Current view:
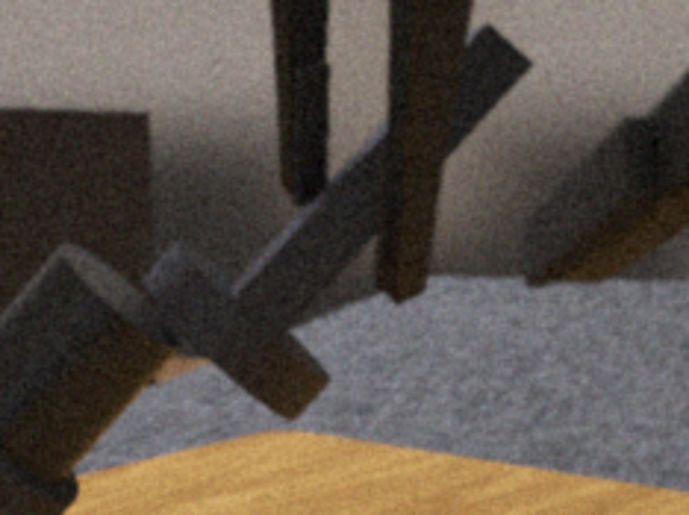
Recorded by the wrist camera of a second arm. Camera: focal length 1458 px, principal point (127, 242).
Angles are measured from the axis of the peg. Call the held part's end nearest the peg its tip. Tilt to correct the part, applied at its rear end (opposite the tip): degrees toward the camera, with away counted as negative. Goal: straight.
2°
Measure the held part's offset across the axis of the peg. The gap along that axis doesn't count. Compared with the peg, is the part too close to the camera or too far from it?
Too far
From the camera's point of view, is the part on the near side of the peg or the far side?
The far side.
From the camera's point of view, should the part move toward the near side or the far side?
Toward the near side.
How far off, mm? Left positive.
-18.0 mm
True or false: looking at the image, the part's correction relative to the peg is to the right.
False
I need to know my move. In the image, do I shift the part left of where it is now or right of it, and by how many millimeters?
Left of it, 18.0 mm
